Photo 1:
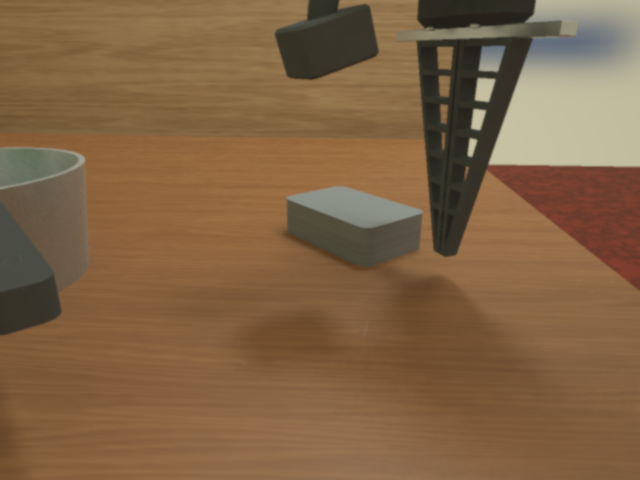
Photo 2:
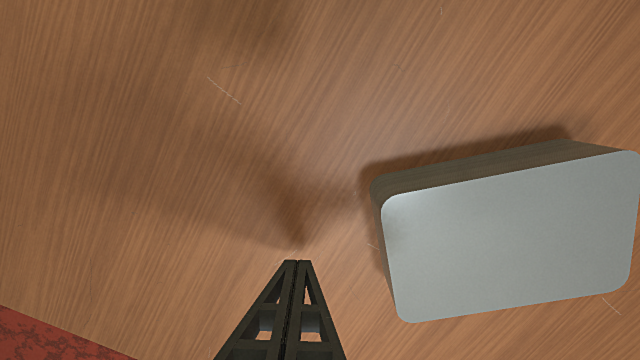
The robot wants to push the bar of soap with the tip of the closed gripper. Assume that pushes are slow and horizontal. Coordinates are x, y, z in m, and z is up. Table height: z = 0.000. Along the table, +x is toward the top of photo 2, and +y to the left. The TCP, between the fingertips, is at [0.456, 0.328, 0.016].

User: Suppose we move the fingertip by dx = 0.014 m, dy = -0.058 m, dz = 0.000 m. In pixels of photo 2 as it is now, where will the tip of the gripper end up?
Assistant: [433, 241]

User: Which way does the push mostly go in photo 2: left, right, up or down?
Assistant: right

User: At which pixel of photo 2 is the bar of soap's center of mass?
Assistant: [488, 229]

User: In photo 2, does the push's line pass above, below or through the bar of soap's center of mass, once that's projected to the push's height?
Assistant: Through it

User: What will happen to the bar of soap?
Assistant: It slides along with almost no turn.

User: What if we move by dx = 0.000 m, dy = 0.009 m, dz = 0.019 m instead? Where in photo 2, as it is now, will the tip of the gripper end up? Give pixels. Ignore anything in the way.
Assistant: [268, 298]

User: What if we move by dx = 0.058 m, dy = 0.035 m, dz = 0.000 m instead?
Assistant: [203, 135]

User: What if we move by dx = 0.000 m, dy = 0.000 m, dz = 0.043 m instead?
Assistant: [283, 356]

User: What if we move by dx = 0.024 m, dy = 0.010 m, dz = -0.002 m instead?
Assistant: [274, 216]

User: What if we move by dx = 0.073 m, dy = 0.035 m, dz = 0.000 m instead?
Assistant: [196, 96]
